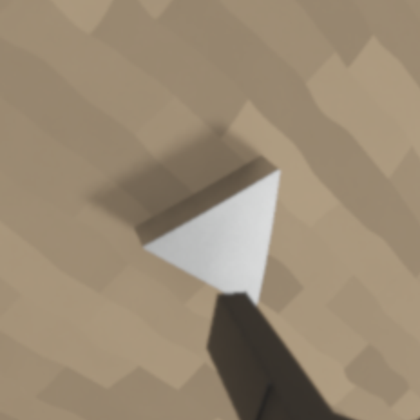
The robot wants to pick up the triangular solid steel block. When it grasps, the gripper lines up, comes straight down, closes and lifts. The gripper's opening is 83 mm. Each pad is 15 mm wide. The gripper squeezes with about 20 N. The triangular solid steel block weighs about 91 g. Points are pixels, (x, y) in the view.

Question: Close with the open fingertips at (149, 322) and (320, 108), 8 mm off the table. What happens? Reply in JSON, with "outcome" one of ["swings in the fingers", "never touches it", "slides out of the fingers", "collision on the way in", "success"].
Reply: {"outcome": "success"}
